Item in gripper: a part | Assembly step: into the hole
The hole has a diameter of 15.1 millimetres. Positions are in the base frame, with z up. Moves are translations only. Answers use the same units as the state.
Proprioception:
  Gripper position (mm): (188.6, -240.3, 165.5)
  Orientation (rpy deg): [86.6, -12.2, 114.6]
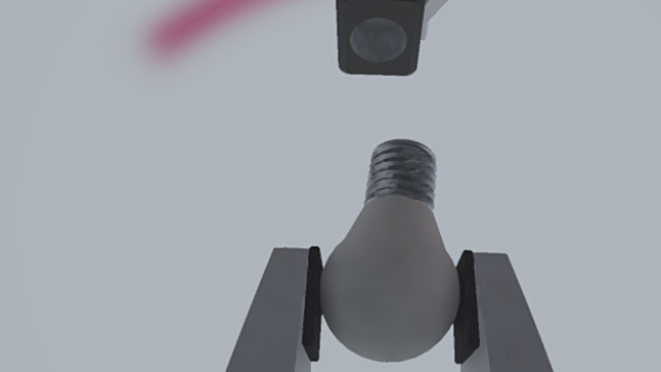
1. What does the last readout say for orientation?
[86.6, -12.2, 114.6]

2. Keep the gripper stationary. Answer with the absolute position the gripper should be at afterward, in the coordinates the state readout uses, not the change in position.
(188.6, -240.3, 165.5)
